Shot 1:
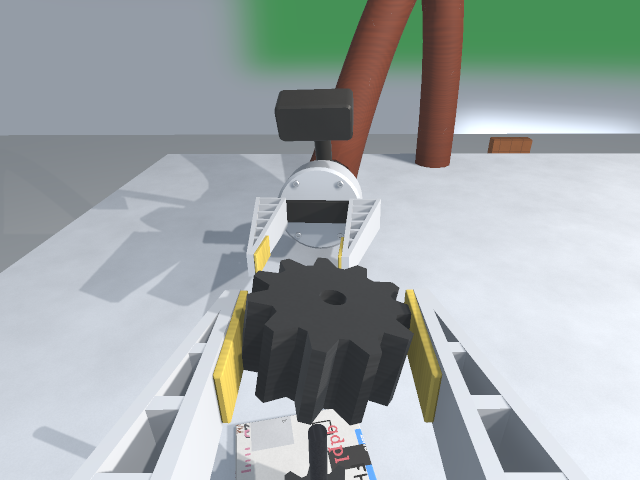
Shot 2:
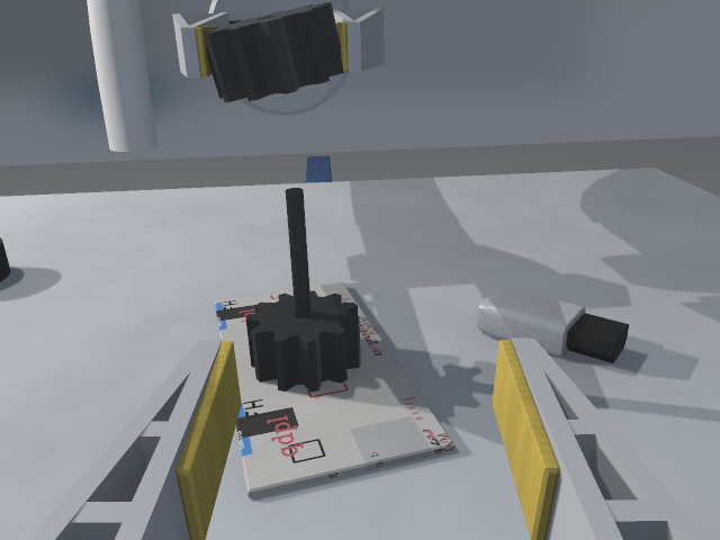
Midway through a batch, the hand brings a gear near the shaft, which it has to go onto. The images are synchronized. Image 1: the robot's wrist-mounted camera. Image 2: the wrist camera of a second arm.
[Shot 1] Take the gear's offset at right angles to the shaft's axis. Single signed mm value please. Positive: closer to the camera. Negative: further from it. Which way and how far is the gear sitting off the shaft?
4.0
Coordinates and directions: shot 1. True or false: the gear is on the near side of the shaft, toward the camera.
True
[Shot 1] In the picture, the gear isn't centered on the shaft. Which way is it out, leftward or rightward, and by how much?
Rightward, 1.0 mm
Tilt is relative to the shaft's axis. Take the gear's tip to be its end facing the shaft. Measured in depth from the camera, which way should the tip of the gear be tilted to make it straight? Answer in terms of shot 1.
Away from the camera
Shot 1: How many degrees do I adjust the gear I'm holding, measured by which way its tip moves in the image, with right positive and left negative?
10°
